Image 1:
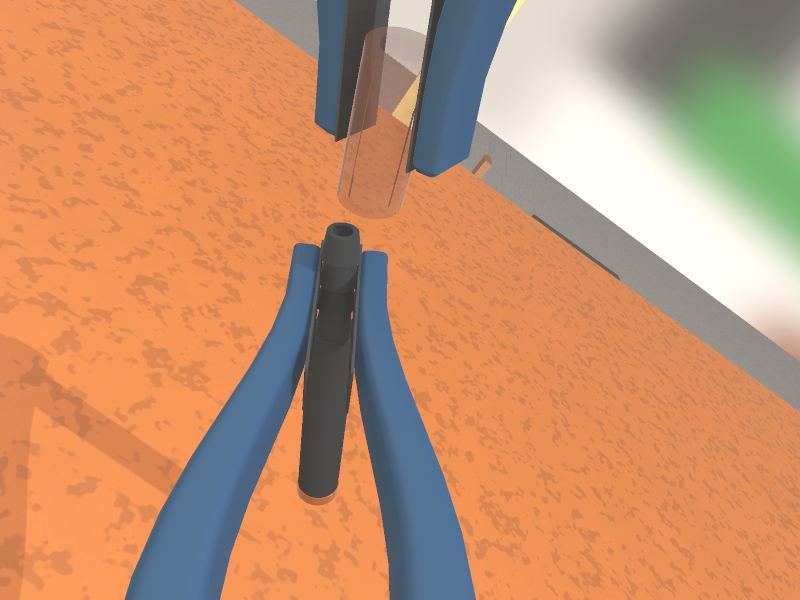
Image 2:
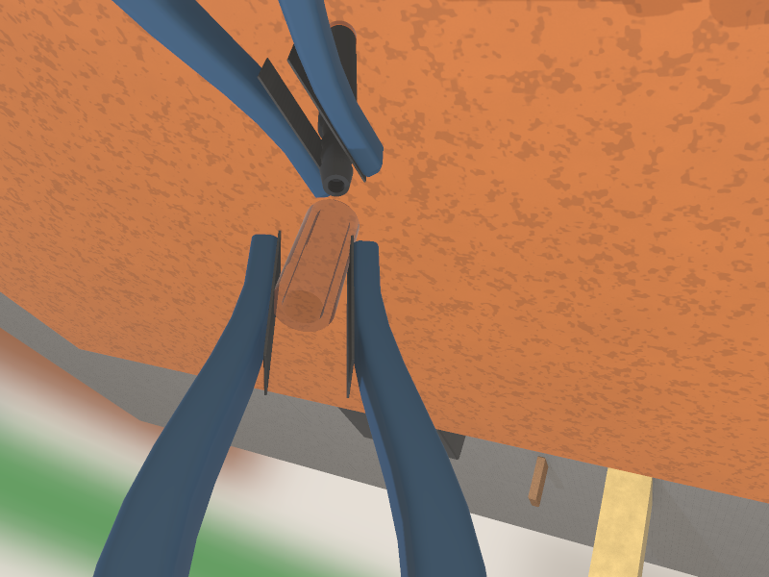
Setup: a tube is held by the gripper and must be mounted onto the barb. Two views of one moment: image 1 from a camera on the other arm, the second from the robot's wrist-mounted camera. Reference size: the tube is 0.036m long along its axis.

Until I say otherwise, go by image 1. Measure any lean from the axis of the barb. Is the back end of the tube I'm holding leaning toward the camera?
Yes.

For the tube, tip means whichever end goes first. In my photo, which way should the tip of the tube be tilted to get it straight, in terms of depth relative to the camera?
Toward the camera

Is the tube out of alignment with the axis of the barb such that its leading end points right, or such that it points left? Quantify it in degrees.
4.6° left

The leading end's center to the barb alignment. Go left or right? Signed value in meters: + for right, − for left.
-0.005

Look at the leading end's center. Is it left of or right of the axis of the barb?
right

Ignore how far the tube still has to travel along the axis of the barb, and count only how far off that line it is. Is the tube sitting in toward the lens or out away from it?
out

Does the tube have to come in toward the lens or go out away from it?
in

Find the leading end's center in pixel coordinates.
(369, 197)

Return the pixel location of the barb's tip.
(343, 230)

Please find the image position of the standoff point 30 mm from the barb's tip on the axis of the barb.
(356, 98)

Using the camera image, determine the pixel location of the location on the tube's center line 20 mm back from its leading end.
(387, 121)

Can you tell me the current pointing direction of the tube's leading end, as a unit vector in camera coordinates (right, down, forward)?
[-0.21, 0.65, 0.73]

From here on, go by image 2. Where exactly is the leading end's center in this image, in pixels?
(332, 222)

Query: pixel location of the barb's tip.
(336, 185)

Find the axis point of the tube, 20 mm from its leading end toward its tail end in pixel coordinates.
(317, 265)

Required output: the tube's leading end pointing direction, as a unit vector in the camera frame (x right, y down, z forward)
[0.12, -0.61, 0.79]

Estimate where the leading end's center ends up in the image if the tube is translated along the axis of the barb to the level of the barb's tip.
(332, 210)

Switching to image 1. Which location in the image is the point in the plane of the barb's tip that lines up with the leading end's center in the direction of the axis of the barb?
(367, 218)
